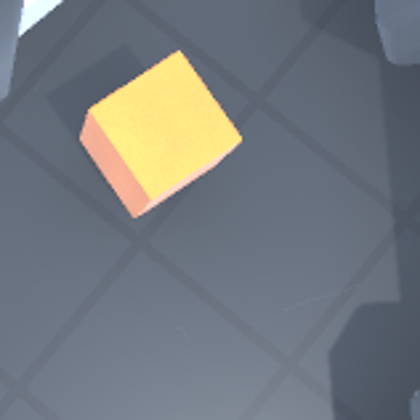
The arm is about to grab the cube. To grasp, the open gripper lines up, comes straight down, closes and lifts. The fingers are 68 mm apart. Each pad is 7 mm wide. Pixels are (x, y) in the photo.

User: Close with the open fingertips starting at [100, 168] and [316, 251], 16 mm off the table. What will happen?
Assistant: A finger hits the cube on the way in.
